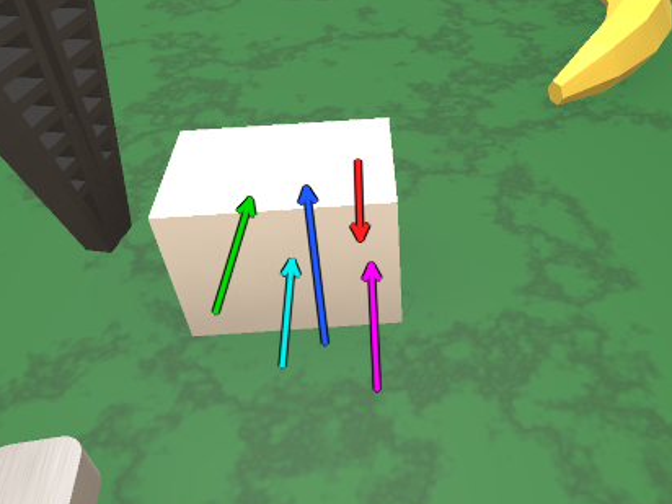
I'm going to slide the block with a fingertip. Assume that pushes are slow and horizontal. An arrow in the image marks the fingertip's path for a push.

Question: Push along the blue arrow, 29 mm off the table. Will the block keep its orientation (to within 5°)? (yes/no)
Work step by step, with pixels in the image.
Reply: The push goes from (325, 343) to (306, 188).
In the image, it goes mostly up.
The center of mass is at (291, 226). Projected to the push's height, it's at (286, 202).
The push's line passes right of the center of mass.
Pushing up, right of the center of mass, turns it counterclockwise.
Answer: no
